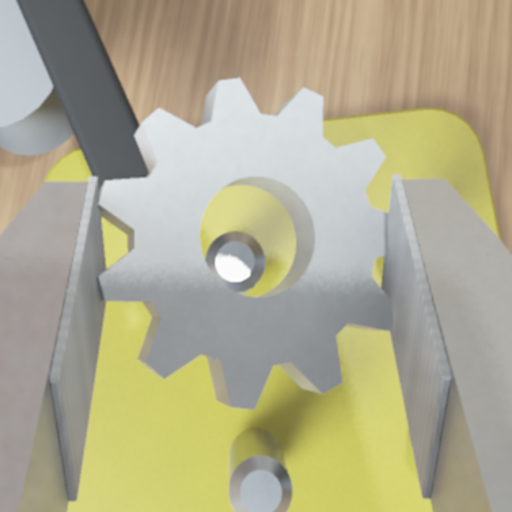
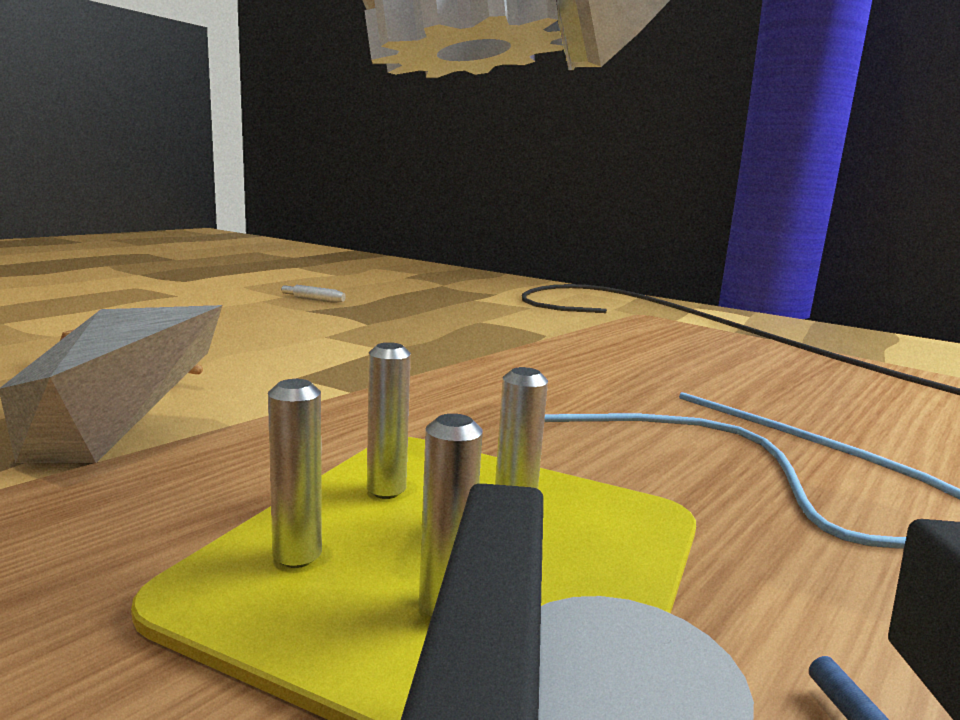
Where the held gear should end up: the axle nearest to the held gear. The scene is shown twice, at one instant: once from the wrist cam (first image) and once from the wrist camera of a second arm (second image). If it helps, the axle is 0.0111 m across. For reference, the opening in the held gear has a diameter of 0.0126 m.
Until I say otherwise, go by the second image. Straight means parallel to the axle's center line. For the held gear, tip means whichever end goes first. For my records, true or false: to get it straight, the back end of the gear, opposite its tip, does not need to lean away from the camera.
True

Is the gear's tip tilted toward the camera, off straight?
Yes.

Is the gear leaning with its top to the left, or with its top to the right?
Top to the left

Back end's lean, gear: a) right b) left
b

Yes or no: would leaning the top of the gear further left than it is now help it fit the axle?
no

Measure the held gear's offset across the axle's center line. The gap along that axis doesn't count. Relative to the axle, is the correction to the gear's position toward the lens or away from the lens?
Toward the lens

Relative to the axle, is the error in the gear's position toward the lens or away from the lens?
Away from the lens

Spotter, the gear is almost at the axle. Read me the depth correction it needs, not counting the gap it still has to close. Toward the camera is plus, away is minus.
+1.1 mm
